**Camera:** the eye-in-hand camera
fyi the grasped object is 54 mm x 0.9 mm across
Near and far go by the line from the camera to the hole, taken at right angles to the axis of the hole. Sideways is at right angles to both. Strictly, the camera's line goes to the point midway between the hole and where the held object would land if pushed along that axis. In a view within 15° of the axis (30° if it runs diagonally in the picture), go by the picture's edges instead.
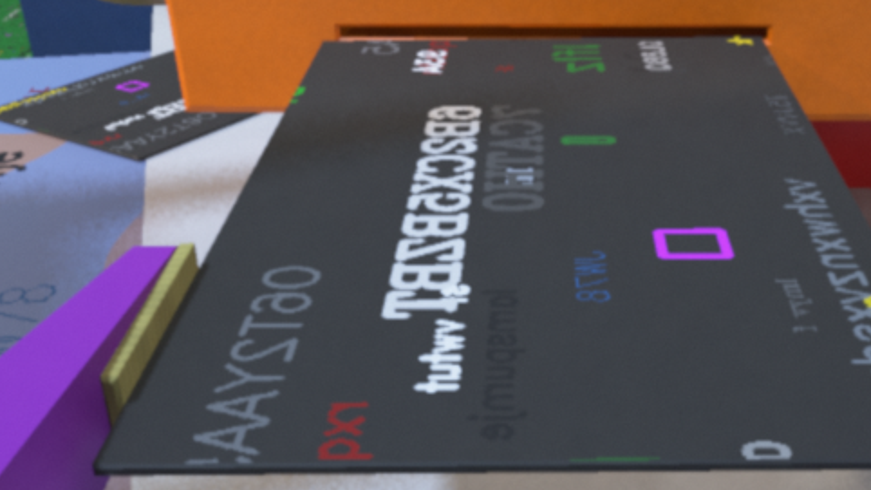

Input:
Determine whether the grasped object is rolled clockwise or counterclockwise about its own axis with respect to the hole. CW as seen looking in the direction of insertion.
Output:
clockwise
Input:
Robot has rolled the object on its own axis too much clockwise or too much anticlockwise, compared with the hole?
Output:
clockwise
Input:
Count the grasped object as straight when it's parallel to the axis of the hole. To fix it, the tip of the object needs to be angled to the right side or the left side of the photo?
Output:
It needs to be angled to the right side.
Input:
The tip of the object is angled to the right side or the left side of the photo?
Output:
It is angled to the left side.
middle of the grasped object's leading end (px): (542, 41)
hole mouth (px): (548, 34)
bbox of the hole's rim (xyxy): [343, 27, 761, 41]
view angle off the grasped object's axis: 17°
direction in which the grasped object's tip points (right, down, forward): [0.00, -0.46, 0.89]
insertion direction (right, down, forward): [0.13, -0.45, 0.88]
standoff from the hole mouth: 0.4 cm
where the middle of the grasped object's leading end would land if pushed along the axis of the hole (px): (546, 33)
